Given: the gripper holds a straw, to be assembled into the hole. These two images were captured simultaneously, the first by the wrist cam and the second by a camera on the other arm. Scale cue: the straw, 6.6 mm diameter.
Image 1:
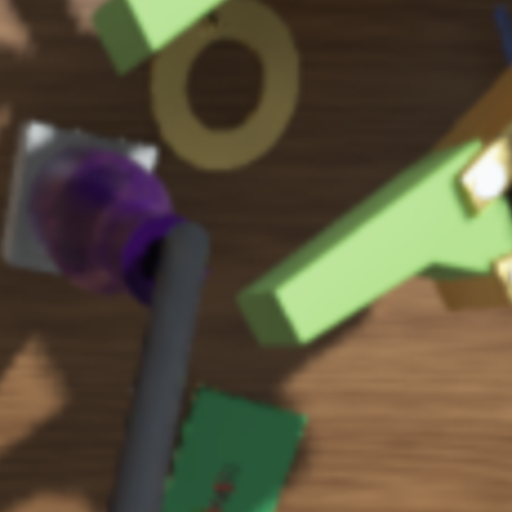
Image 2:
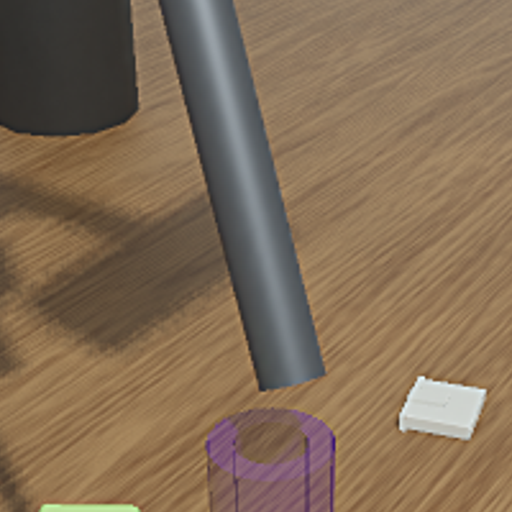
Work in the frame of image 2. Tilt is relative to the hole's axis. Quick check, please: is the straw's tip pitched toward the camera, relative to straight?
Yes
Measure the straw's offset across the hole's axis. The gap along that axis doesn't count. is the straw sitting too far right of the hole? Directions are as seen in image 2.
yes
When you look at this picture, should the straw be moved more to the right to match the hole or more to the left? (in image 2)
left
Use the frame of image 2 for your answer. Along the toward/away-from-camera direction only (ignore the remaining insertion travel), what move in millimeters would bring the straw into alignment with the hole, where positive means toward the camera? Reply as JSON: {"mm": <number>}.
{"mm": -3.1}
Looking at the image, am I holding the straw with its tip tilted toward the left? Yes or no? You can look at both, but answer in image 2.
No
